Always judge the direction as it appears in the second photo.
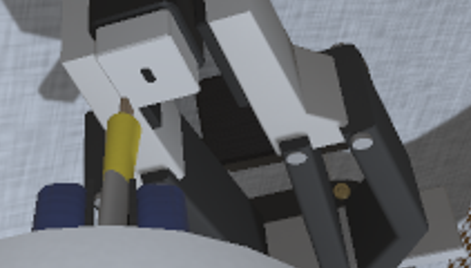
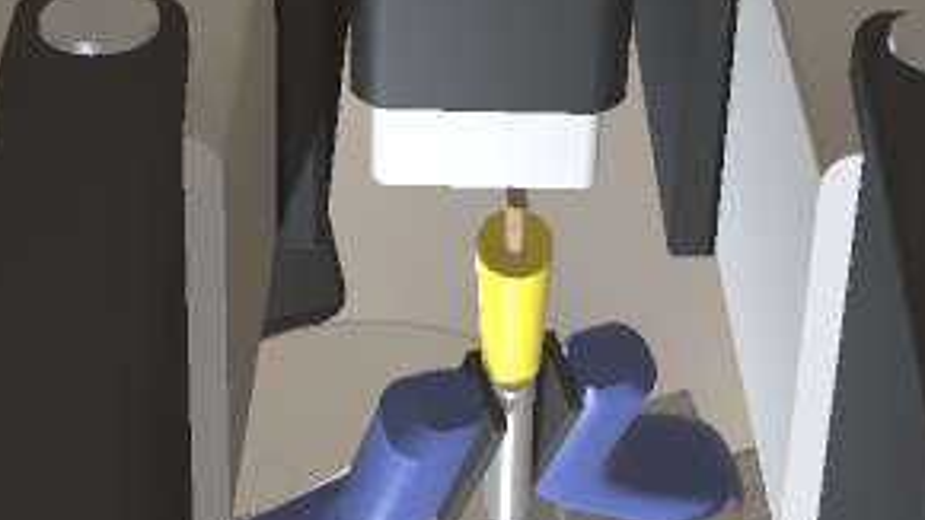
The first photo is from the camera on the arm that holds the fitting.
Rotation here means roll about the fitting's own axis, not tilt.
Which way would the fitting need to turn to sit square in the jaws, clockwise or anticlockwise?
anticlockwise
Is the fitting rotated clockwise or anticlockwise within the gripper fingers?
clockwise
